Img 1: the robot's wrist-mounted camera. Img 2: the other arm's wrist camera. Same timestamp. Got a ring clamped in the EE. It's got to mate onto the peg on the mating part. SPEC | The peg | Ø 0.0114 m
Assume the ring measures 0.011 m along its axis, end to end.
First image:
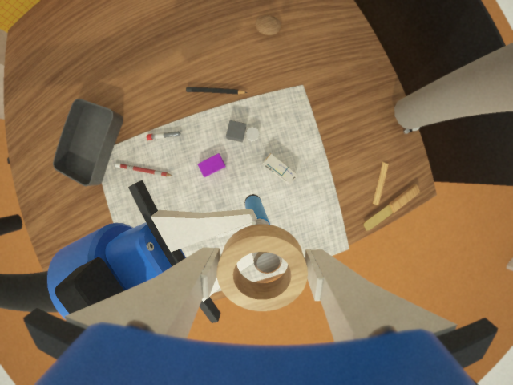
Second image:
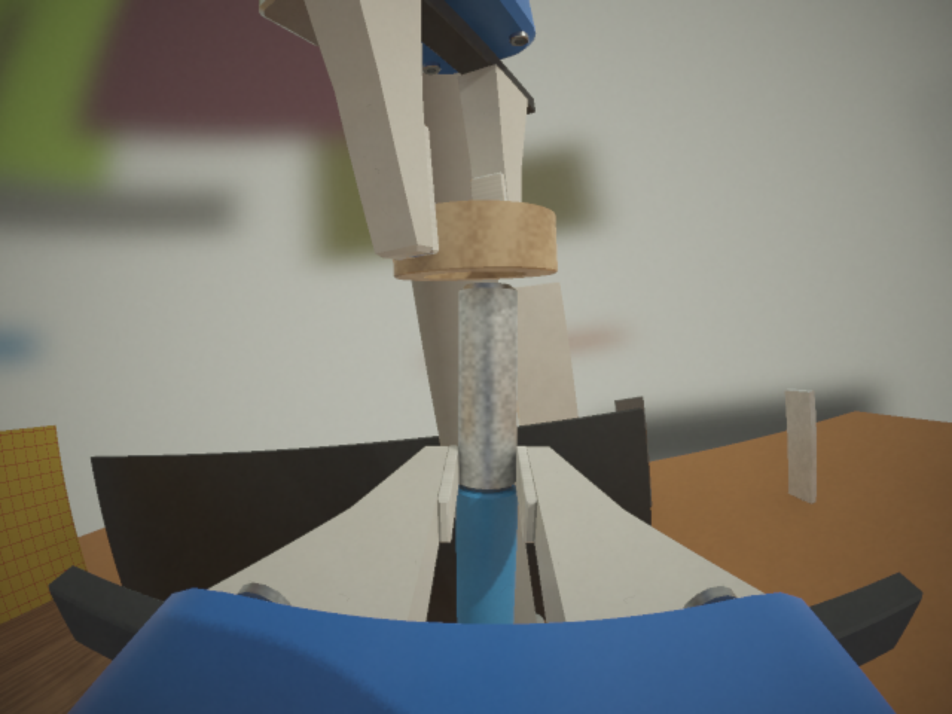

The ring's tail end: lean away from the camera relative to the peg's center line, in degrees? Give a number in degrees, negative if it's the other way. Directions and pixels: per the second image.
-5.9

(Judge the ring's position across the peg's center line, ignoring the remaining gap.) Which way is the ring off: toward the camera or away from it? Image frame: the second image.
Toward the camera, 2 mm.

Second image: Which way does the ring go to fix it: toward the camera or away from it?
Away from the camera, 2 mm.

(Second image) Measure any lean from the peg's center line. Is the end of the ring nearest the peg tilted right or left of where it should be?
right
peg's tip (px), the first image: (268, 262)
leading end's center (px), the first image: (262, 261)
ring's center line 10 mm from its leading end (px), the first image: (262, 275)
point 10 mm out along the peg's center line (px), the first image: (271, 276)
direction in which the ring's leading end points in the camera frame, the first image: [0.03, -0.20, 0.98]
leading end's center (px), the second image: (475, 275)
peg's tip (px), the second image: (488, 285)
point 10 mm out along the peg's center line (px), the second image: (488, 236)
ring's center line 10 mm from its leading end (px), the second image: (473, 224)
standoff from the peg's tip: 2 mm
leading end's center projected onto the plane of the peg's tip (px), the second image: (475, 284)
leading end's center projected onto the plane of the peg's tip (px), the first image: (261, 259)
